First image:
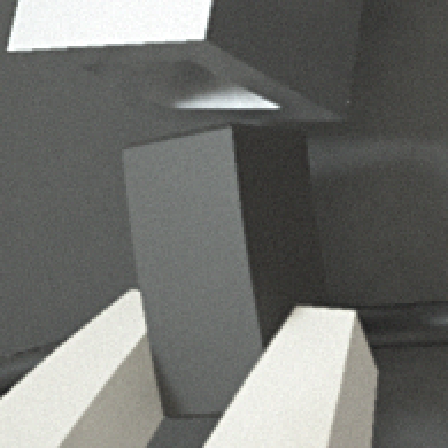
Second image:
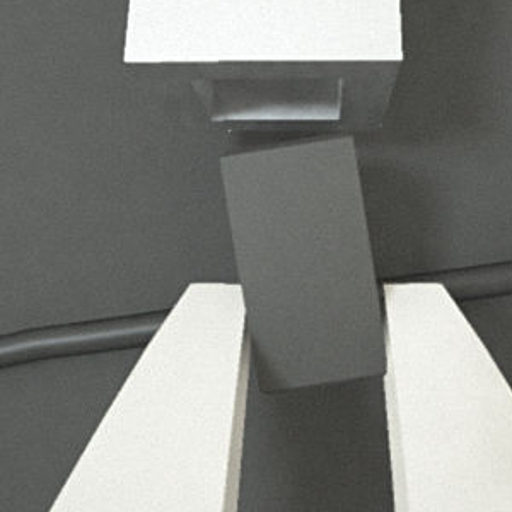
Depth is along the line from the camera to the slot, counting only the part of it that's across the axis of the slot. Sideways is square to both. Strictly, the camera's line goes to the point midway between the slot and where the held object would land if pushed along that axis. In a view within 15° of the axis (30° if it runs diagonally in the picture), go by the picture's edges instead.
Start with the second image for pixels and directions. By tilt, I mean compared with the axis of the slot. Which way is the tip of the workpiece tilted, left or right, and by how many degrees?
Left, 10 degrees

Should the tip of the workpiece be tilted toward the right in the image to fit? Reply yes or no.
yes

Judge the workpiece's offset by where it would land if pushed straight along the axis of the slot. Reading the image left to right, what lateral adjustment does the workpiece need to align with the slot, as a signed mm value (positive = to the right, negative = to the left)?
-2.0 mm

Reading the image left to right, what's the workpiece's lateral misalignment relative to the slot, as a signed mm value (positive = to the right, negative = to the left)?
+2.0 mm

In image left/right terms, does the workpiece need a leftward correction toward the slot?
Yes

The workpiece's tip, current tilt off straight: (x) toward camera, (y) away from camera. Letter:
x

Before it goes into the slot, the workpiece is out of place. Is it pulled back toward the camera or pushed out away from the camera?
Pushed out

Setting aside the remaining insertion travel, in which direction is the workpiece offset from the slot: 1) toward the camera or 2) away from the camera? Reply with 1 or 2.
2
